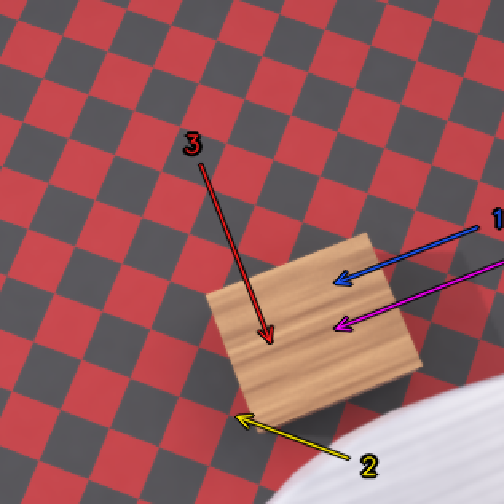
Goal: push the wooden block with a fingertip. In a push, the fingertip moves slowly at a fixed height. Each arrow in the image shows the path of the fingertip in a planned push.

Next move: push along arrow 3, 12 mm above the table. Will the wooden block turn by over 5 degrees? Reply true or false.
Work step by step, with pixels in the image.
The push goes from [200, 164] to [270, 341].
In the image, it goes mostly down.
The center of mass is at [313, 336].
The push's line passes left of the center of mass.
Pushing down, left of the center of mass, turns it counterclockwise.
Answer: true
